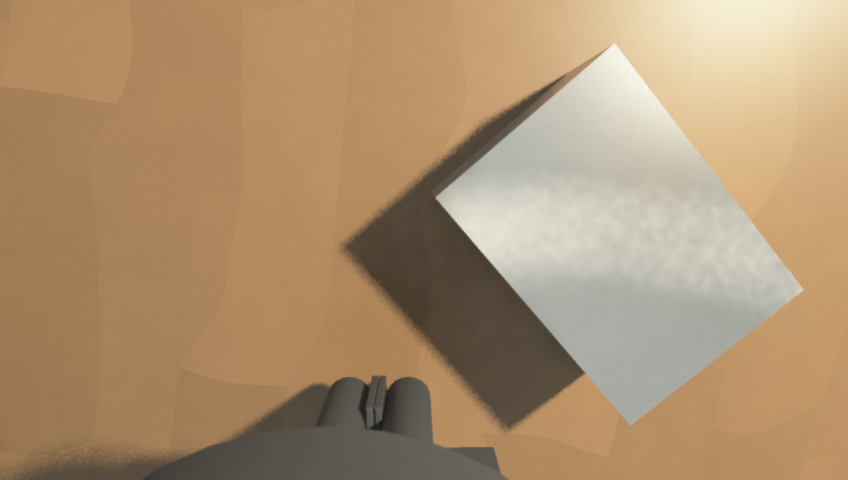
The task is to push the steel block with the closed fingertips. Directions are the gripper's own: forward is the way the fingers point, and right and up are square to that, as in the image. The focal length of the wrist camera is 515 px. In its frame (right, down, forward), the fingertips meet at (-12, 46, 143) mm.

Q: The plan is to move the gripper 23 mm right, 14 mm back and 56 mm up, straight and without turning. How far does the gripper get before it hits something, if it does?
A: About 41 mm
